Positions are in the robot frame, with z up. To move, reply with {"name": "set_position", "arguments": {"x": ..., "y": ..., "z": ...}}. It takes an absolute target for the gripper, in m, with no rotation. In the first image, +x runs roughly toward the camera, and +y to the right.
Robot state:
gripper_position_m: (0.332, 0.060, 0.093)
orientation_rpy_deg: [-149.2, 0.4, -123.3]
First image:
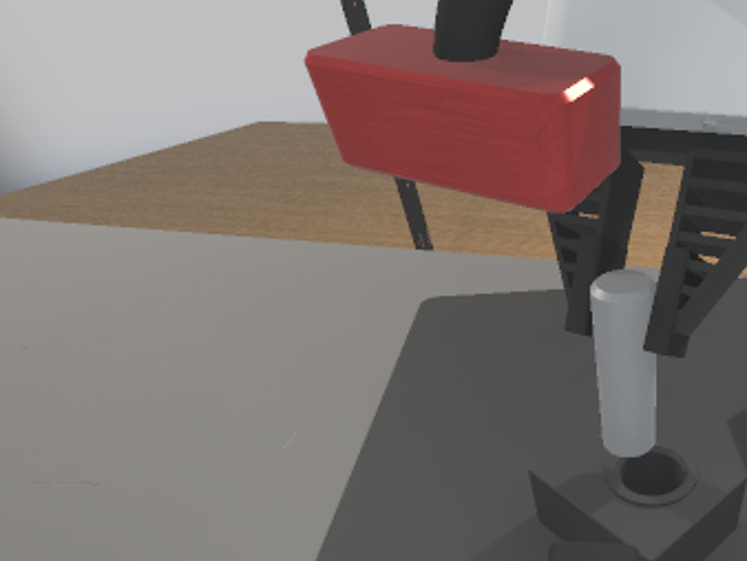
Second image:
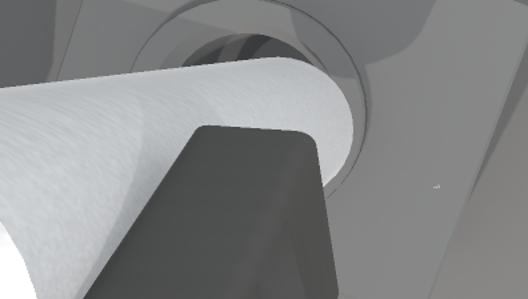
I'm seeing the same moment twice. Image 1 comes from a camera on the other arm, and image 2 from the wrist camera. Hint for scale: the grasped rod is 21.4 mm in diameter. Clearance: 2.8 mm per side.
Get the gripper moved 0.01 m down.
{"name": "set_position", "arguments": {"x": 0.332, "y": 0.060, "z": 0.083}}
